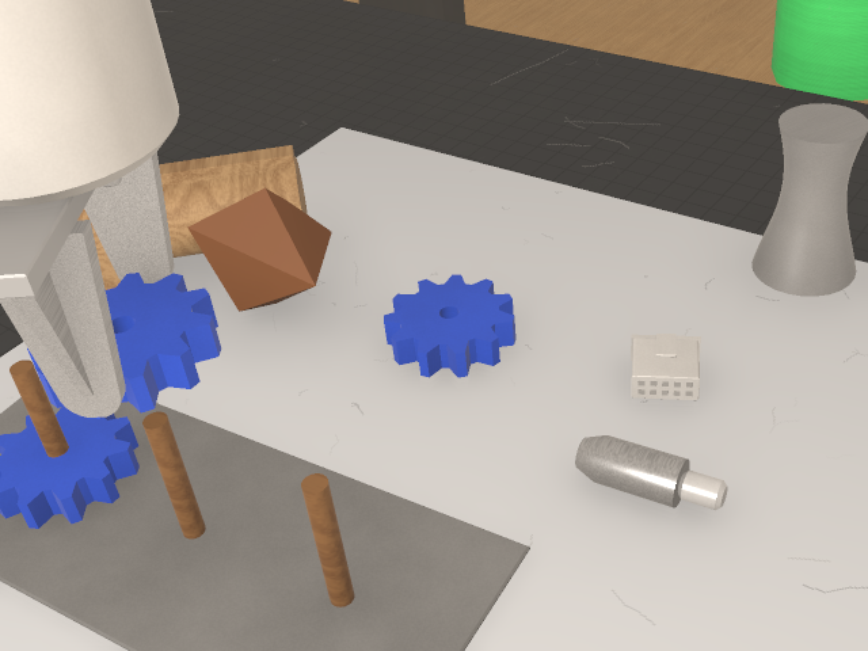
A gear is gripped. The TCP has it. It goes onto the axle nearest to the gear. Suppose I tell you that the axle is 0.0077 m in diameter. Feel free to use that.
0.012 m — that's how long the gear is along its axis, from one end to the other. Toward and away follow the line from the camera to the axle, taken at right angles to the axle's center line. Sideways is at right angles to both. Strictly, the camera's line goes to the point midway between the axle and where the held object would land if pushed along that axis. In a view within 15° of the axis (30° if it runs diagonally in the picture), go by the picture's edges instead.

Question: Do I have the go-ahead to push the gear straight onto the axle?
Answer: Yes. It's lined up and straight, so slide it straight on.
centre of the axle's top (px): (155, 420)
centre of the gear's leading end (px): (132, 357)
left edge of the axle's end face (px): (142, 424)
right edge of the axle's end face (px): (167, 415)
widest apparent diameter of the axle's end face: 26 px
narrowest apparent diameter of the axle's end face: 16 px
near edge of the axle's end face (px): (157, 427)
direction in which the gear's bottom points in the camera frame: [0.10, 0.79, 0.61]
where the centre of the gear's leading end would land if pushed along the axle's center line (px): (155, 420)
